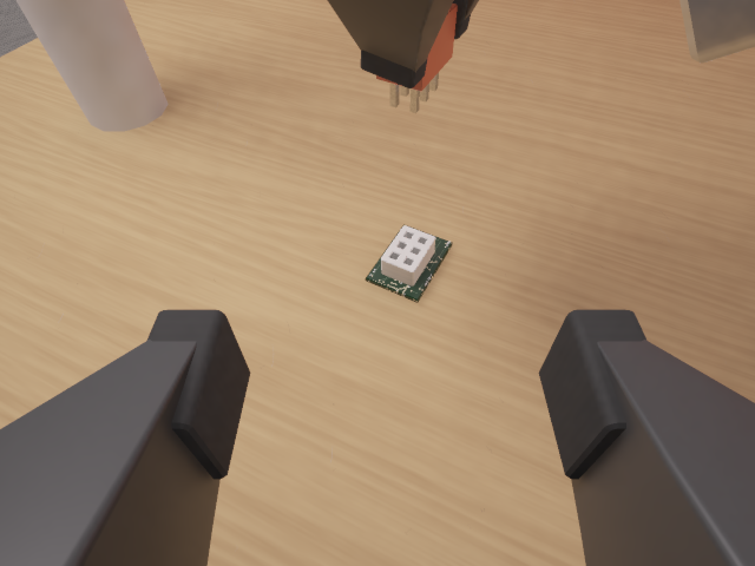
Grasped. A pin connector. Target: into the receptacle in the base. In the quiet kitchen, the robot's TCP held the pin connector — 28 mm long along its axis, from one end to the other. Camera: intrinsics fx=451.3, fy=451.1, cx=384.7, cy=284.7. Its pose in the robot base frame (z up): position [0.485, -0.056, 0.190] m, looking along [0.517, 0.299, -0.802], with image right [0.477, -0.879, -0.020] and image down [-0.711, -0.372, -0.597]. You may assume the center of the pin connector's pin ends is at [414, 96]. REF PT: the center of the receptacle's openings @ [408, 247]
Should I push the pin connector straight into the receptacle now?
Yes. It's lined up and straight, so push it straight in.

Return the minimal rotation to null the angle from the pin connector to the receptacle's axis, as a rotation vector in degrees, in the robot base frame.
[0, 0, 0]

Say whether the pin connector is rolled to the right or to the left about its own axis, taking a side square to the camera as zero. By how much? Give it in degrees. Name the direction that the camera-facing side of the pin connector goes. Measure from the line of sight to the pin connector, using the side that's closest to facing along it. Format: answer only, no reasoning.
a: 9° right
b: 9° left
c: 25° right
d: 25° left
d

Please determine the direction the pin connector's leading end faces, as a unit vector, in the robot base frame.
[0.00, 0.00, -1.00]

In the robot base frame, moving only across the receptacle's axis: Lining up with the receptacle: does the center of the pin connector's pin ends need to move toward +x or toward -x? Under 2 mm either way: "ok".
ok

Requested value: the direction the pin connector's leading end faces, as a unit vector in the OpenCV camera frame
[0.02, 0.59, 0.80]

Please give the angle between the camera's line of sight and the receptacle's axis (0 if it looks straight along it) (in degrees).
41°

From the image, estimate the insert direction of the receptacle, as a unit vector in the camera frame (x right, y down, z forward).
[0.02, 0.60, 0.80]

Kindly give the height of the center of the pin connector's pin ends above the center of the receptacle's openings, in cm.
8.3 cm

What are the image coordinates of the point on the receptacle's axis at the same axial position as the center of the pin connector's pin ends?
[413, 97]

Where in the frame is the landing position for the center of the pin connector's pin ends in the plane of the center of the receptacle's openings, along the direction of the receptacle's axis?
[409, 246]

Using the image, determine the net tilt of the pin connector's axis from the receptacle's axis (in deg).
0°
